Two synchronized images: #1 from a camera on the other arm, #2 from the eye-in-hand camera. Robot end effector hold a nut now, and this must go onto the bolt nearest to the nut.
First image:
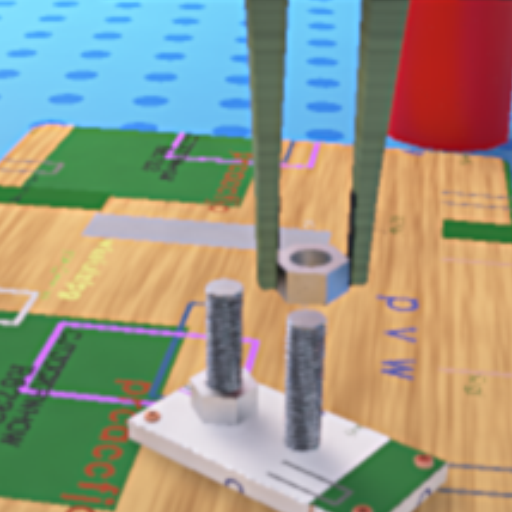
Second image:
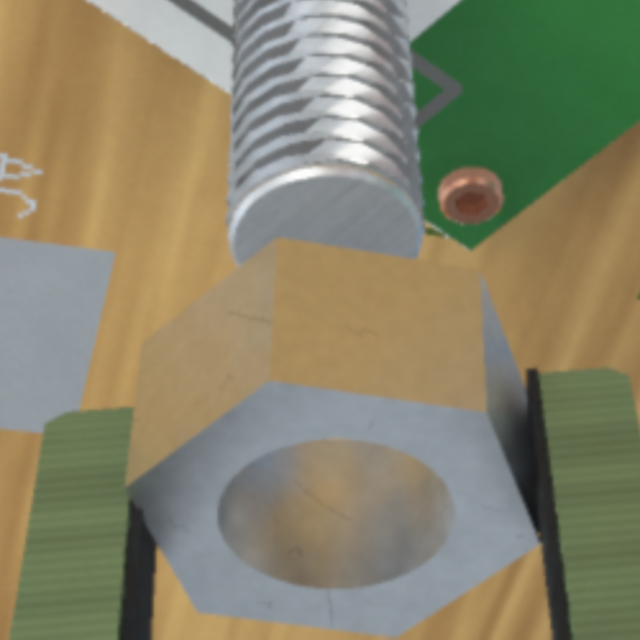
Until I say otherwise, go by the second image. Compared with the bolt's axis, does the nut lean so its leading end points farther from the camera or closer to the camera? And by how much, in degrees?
0°
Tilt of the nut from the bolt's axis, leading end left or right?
Right
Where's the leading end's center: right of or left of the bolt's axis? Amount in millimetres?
Right, 1 mm
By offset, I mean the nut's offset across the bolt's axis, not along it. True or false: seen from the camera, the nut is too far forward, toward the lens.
False
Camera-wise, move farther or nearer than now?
Nearer
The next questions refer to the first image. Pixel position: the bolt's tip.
(307, 317)
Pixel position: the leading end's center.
(310, 290)
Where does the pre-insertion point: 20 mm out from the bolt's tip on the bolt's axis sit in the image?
(309, 255)
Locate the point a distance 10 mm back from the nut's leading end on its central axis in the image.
(310, 258)
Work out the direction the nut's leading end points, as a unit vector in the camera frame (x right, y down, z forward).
[-0.03, 0.89, 0.46]
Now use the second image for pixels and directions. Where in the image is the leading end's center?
(339, 367)
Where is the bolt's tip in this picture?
(326, 242)
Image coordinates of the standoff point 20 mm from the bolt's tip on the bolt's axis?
(332, 516)
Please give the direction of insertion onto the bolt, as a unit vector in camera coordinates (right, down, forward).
[-0.09, -0.60, 0.79]
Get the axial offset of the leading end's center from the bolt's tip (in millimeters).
9 mm
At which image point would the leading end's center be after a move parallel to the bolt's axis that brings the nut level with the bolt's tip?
(336, 249)
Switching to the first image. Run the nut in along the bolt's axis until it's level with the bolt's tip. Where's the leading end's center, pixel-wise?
(309, 318)
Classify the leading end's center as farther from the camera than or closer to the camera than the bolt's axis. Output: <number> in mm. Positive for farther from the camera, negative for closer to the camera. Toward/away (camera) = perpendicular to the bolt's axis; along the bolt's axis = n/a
-1
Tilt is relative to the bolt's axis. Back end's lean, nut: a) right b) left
b
